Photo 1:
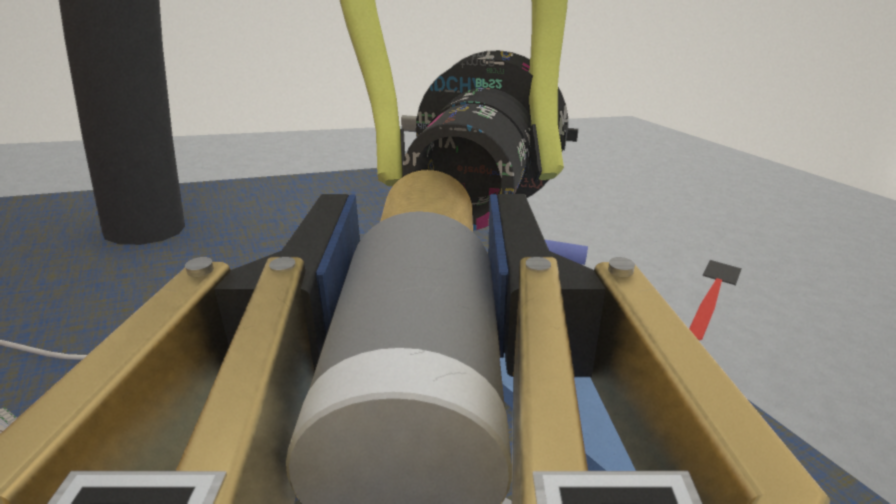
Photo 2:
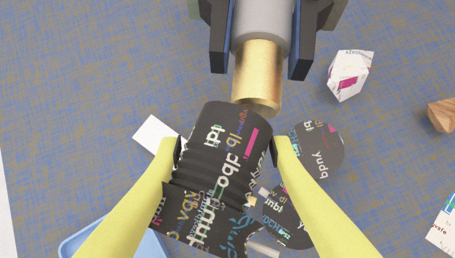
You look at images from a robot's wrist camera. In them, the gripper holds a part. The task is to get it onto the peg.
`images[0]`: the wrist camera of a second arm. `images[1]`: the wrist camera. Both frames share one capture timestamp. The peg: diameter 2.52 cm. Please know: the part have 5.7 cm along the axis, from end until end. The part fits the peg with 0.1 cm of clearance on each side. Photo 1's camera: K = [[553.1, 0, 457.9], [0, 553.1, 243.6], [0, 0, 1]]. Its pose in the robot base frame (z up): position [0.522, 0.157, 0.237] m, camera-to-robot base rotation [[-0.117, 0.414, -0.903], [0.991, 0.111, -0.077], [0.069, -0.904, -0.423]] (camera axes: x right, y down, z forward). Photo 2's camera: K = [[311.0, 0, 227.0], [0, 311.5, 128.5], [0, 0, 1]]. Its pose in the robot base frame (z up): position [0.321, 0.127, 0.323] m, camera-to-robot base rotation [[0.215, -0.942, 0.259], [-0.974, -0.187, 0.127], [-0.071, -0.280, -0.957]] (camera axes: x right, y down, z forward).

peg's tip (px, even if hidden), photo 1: [428, 208]
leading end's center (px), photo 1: [457, 180]
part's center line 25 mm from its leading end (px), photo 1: [476, 152]
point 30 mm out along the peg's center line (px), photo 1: [433, 170]
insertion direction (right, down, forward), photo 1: [0.00, 0.48, -0.87]
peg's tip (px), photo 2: [255, 112]
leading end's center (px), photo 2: [237, 120]
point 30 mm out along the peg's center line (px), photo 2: [250, 172]
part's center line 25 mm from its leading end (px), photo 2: [218, 169]
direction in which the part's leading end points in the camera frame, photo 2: [0.36, -0.87, 0.32]
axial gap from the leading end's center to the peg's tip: 7.3 mm
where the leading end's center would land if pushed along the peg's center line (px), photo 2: [239, 106]
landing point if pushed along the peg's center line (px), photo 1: [456, 189]
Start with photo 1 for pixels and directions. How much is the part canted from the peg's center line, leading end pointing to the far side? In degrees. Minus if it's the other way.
+2
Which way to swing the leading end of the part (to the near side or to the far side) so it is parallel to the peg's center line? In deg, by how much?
near side, 2°
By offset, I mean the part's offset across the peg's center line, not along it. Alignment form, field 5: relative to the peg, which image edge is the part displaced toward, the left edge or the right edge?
Right edge
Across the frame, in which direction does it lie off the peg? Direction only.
right
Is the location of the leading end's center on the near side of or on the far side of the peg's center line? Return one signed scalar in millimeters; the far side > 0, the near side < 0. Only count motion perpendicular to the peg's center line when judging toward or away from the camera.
-6.3
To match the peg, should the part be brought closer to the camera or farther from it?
Farther
